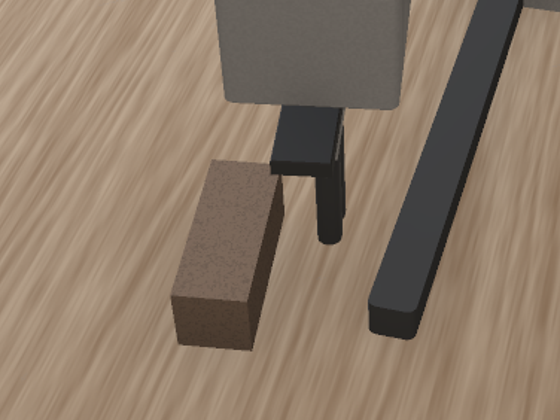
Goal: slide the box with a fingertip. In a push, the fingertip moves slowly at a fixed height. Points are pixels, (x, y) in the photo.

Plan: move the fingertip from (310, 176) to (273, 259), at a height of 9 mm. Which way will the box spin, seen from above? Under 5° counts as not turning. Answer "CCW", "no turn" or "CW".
no turn
